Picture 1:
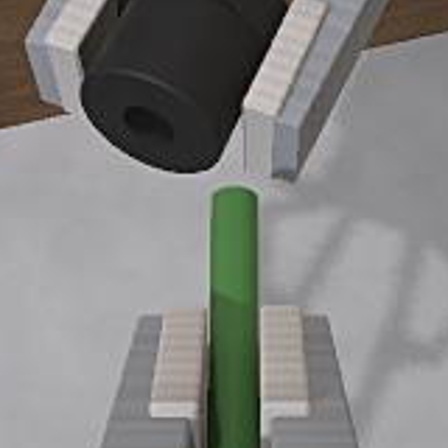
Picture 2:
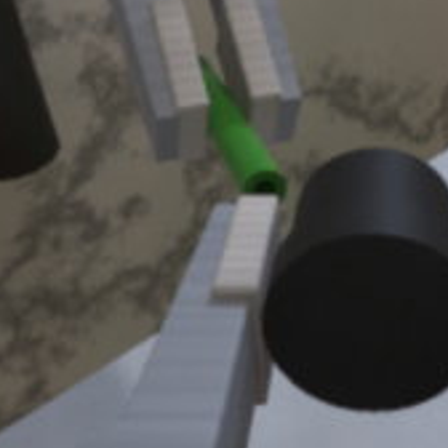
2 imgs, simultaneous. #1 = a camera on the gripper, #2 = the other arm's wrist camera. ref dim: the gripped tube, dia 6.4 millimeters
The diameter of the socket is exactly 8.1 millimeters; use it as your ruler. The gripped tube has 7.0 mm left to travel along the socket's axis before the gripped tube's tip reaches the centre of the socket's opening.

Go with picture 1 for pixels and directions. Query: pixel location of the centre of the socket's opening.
[149, 126]
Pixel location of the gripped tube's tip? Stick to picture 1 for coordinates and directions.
[234, 198]
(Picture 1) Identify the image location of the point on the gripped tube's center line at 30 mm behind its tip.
[233, 411]
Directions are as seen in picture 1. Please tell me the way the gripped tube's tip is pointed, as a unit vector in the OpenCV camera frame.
[-0.01, -0.91, 0.42]
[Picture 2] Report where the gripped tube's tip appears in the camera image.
[265, 190]
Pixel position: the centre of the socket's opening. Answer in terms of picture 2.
[376, 219]
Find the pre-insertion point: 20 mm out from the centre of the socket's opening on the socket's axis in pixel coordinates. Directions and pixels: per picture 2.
[378, 152]
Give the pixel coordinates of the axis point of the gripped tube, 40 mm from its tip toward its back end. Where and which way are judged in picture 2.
[206, 91]
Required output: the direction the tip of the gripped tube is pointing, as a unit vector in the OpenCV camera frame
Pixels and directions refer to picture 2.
[0.37, 0.44, -0.82]
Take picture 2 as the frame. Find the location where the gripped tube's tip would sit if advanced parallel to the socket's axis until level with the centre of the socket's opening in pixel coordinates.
[258, 215]
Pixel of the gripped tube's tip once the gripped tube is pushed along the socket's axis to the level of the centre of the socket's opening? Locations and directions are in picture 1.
[253, 158]
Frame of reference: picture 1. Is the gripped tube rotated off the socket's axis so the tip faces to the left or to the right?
left
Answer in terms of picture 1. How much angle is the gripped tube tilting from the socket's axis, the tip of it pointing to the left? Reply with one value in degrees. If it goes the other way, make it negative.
20.8
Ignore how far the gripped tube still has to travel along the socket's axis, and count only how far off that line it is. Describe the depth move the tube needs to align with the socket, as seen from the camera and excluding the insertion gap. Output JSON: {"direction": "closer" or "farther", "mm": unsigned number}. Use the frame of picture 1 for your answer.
{"direction": "farther", "mm": 5.2}
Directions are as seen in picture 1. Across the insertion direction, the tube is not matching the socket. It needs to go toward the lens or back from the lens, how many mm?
Back from the lens, 5.2 mm.
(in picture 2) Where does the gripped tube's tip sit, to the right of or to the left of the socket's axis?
left
